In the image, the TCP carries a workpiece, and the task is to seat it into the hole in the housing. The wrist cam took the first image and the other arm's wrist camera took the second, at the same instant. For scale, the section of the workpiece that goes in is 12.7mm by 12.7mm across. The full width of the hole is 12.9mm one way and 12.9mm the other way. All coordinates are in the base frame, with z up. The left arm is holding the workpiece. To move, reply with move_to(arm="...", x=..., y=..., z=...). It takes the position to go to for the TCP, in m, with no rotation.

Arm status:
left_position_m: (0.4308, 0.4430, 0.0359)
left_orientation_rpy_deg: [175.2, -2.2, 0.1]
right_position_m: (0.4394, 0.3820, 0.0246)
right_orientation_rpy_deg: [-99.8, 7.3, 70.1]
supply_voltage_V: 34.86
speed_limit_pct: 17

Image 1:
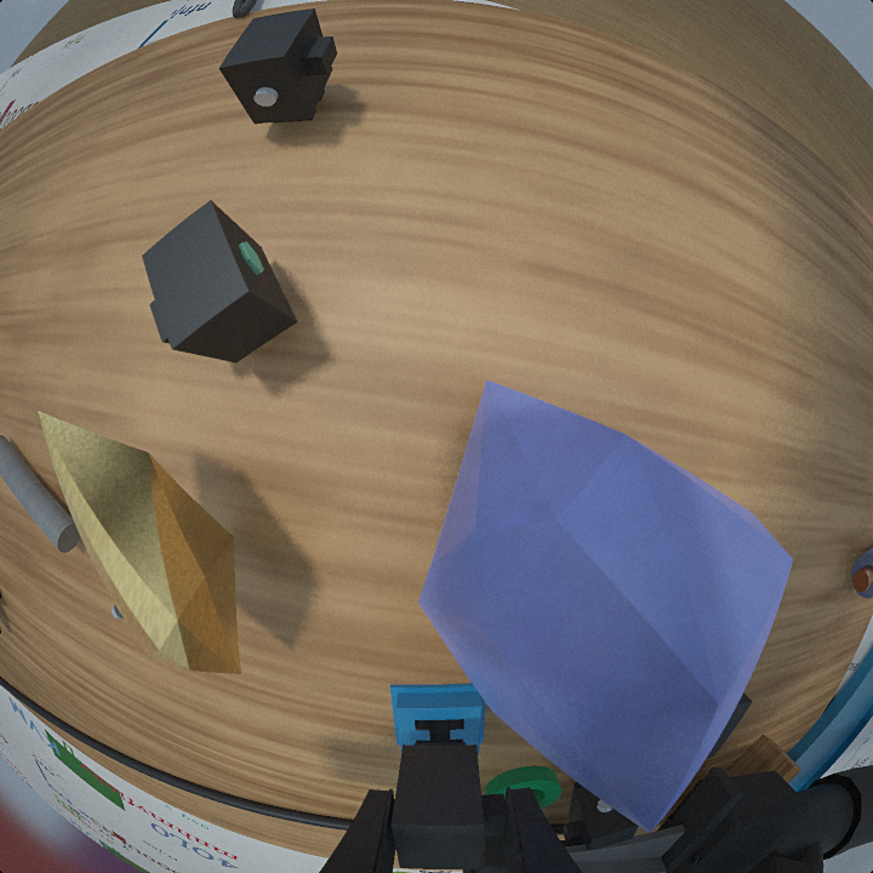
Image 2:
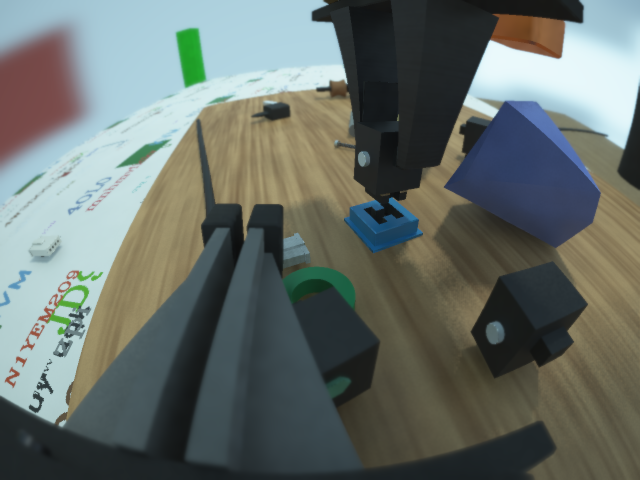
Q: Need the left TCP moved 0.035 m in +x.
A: move_to(arm="left", x=0.4658, y=0.4430, z=0.0359)
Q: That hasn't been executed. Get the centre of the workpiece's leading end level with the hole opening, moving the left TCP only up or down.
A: move_to(arm="left", x=0.4308, y=0.4430, z=0.0274)
